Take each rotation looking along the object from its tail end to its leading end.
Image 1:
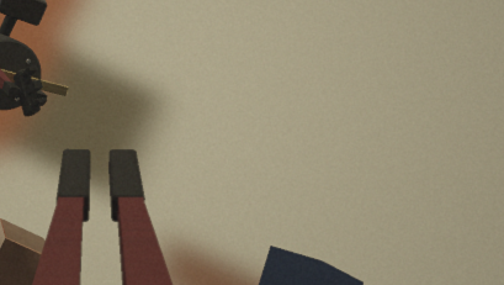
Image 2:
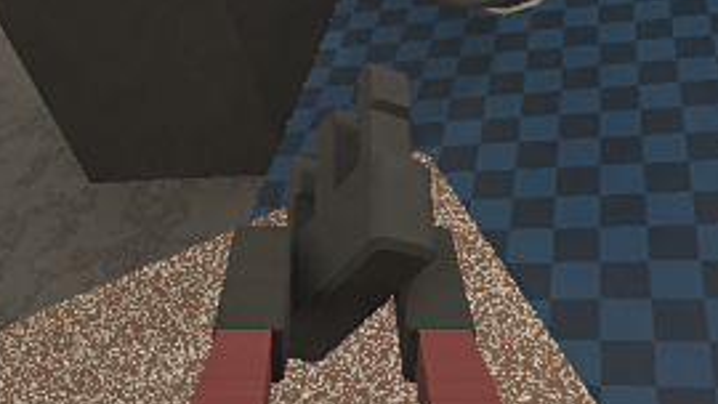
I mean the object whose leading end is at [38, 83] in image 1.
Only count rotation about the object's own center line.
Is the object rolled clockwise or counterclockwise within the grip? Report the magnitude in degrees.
clockwise, 25°

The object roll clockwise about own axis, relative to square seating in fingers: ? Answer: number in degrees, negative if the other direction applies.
25
